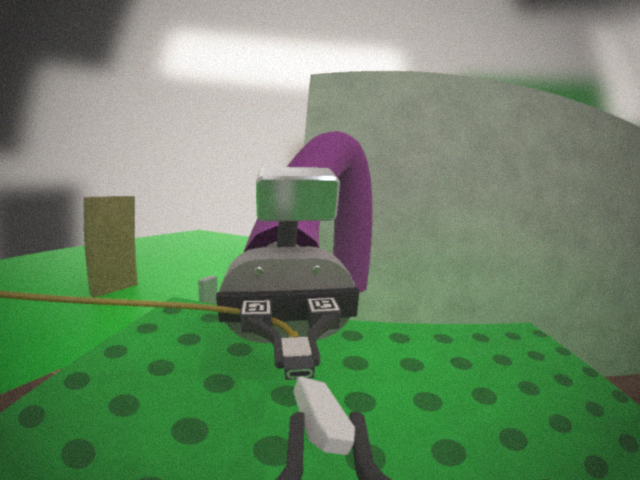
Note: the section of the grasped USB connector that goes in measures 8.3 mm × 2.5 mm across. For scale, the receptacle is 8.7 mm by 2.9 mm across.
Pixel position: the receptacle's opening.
(299, 373)

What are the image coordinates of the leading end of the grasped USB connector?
(306, 380)

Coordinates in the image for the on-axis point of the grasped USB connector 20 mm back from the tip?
(316, 402)

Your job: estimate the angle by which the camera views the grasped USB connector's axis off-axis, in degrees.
23.5 degrees

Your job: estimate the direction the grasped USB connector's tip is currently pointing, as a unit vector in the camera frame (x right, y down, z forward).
[-0.18, 0.12, 0.98]

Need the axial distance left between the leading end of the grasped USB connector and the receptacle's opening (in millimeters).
5.5 mm

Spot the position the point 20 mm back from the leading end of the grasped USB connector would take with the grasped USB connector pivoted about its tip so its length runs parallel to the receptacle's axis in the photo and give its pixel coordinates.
(314, 419)

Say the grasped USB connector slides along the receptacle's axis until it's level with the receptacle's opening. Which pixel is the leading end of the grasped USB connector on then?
(304, 372)

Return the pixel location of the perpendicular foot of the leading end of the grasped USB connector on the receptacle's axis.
(301, 382)

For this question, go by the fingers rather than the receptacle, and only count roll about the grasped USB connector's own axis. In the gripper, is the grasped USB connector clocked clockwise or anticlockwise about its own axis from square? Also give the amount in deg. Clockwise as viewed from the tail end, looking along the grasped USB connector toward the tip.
clockwise, 18.7 degrees

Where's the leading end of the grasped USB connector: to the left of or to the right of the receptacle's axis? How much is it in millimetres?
right, 2.0 mm

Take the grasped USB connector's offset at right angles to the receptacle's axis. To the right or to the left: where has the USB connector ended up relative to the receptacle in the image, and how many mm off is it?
To the right, 2.0 mm

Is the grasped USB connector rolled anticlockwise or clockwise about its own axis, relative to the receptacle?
clockwise

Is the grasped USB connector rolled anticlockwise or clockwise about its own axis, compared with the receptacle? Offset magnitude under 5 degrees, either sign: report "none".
clockwise

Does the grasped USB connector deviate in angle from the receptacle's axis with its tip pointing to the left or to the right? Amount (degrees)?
left, 5.0 degrees

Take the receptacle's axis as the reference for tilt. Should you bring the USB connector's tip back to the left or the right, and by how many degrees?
The right, 5.0°

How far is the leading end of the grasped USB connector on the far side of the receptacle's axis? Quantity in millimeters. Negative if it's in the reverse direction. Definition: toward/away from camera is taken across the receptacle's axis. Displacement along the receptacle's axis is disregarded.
-0.5

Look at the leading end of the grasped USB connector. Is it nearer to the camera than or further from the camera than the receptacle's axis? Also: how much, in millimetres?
nearer, 0.5 mm

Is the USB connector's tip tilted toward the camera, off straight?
No.
